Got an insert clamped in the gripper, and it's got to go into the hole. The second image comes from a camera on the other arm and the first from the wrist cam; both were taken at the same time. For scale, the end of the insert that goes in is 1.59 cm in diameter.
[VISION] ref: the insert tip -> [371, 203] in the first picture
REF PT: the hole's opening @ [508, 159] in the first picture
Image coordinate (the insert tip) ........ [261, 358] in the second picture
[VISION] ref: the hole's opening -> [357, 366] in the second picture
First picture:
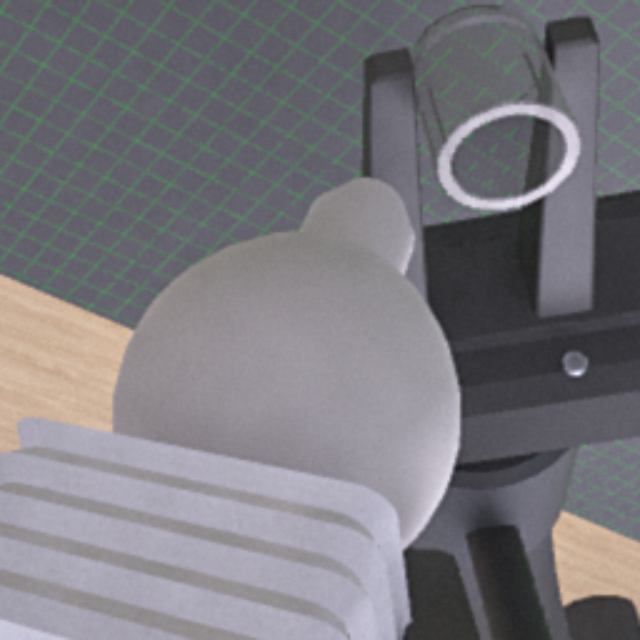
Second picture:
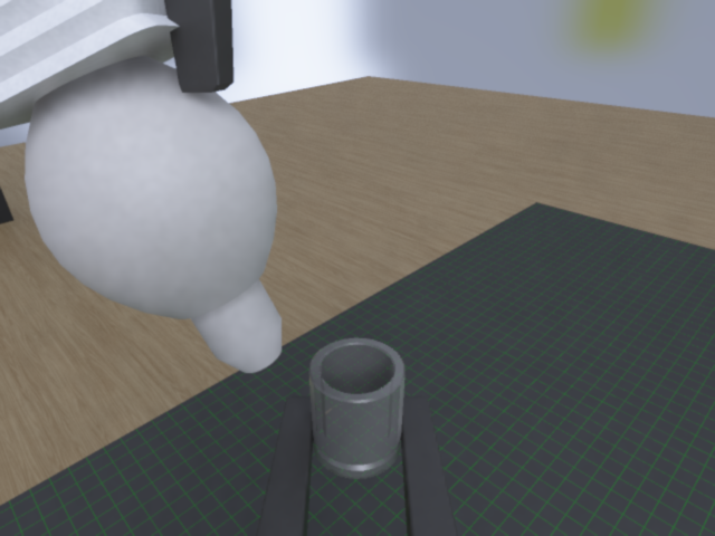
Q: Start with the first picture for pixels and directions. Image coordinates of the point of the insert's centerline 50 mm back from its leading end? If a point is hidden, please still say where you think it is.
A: [259, 474]

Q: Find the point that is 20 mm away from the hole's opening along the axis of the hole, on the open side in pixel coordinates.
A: [543, 257]

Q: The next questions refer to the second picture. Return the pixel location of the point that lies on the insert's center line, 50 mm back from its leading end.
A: [133, 146]

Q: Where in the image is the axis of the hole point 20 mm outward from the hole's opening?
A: [357, 291]

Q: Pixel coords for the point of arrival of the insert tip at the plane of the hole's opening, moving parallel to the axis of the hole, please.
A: [263, 369]

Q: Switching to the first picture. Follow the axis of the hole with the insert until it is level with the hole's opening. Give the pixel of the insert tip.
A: [368, 188]

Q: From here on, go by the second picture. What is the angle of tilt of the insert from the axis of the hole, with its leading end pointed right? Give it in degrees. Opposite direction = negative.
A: 22.5

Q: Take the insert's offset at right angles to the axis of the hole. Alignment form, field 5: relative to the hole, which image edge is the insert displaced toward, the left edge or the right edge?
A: Left edge

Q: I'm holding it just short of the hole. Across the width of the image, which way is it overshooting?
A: To the left.

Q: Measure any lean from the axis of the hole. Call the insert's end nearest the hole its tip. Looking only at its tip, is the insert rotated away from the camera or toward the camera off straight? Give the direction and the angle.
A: Toward the camera, 8.7°

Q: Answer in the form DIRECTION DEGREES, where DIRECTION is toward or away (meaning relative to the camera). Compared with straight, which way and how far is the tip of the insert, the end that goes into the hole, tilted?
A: toward 8.7
